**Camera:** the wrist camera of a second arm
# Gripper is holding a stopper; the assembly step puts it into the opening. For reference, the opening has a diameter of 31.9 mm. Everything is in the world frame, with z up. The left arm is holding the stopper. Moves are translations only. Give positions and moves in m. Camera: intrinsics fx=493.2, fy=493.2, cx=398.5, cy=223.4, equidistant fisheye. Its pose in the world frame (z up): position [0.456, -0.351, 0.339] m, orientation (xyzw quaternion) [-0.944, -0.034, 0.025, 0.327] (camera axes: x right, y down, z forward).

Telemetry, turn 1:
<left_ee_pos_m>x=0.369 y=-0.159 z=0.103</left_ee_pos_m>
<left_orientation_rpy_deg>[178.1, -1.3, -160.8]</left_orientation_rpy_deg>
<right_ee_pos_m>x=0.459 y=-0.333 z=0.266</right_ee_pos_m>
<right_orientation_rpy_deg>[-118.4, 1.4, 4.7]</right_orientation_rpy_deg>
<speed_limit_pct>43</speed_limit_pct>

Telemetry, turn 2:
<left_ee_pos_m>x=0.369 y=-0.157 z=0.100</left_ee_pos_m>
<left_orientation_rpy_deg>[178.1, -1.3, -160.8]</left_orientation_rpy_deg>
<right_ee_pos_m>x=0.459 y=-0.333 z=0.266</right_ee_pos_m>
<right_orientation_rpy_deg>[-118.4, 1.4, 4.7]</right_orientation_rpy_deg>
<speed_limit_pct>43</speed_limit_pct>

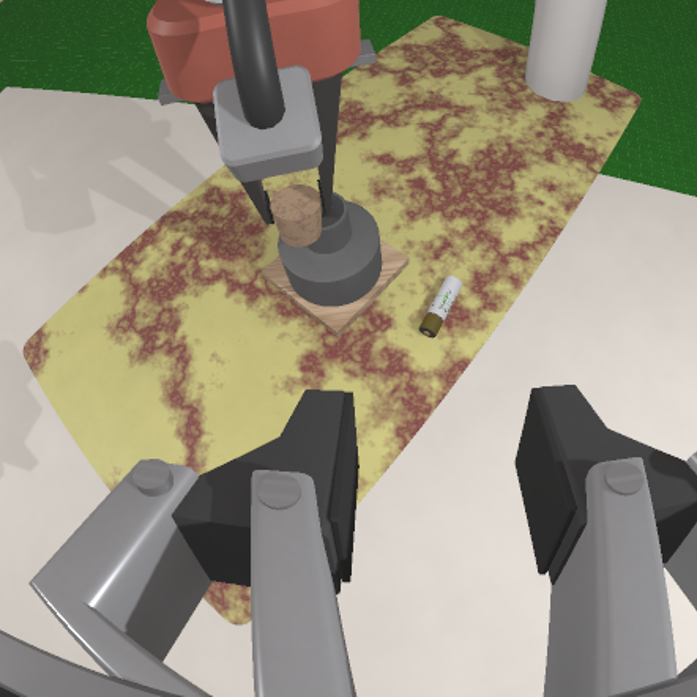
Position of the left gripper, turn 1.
x=0.369 y=-0.159 z=0.103
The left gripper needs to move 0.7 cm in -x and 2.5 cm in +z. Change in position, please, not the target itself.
x=-0.007 y=0.000 z=0.025
